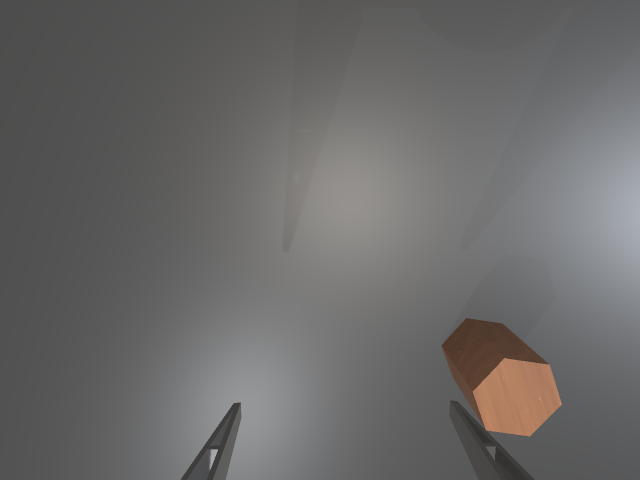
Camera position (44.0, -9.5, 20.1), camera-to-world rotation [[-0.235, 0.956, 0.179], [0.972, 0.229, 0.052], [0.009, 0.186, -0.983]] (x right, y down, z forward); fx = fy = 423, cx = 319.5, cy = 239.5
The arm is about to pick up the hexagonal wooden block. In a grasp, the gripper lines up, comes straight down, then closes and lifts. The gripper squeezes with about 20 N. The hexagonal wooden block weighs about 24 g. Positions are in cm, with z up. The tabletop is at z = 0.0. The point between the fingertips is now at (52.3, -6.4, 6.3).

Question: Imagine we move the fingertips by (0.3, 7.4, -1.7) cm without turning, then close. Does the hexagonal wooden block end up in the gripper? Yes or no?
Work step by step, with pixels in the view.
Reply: Open fingertips: (424, 431) and (607, 429)
Their height above the table: 4.6 cm
Way in: clear.
Between the pads: nothing. They close 0.2 cm short of it.
Answer: No
